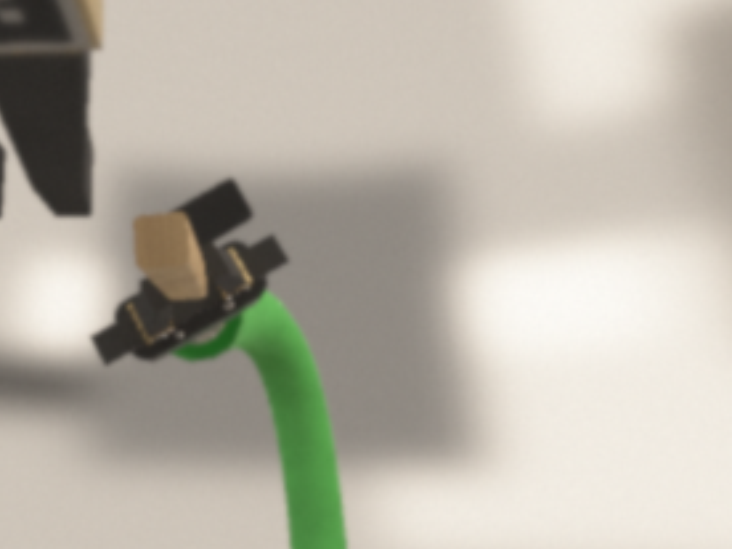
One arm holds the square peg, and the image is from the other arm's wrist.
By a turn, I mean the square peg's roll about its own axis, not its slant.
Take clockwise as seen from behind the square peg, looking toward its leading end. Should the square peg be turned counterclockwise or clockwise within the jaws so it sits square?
Clockwise
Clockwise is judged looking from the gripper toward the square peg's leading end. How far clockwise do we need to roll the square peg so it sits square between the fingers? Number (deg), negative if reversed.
25
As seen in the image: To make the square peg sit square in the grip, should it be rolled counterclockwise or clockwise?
Counterclockwise
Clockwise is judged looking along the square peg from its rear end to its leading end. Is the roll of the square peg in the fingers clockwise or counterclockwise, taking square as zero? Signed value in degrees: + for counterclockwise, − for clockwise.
25
